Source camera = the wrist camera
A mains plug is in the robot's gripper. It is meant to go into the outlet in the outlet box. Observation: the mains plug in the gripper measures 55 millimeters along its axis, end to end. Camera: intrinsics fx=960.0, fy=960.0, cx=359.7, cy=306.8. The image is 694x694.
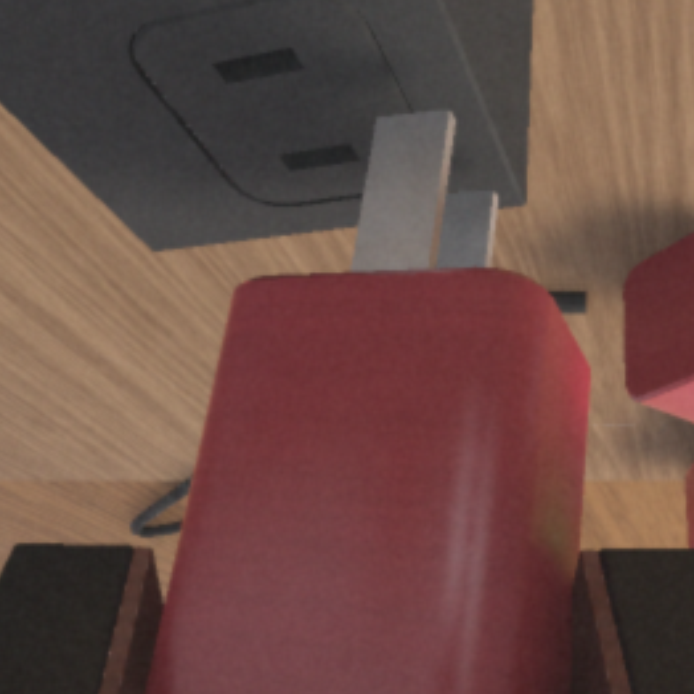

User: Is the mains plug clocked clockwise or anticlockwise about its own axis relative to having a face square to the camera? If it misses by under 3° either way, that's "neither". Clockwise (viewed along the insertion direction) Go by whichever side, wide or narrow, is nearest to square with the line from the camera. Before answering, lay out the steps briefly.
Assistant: Across its tip, its midline runs from x=407, y=159 to x=476, y=153
Square to the camera, that would run from x=405, y=151 to x=477, y=161
So it's rolled about 23° anticlockwise
Answer: anticlockwise

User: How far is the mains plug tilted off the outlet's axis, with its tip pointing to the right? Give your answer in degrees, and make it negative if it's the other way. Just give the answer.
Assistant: 2

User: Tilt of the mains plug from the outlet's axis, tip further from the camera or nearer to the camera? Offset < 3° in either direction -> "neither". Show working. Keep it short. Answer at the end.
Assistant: If it were straight, the mains plug would be seen about 53° from end-on
It's seen about 59° from end-on
Its back end leans 59 - 53 = 6° further from the camera, so its tip points nearer to the camera
Answer: nearer

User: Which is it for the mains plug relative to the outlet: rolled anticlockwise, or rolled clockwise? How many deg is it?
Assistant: 1° anticlockwise
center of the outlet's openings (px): x=290, y=114
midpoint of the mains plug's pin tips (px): x=441, y=156
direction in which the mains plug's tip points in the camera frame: [0.15, -0.92, 0.37]
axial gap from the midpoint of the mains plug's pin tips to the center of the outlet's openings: 2.9 mm
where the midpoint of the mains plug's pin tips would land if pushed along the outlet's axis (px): x=443, y=129
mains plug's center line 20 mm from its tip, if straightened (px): x=423, y=365
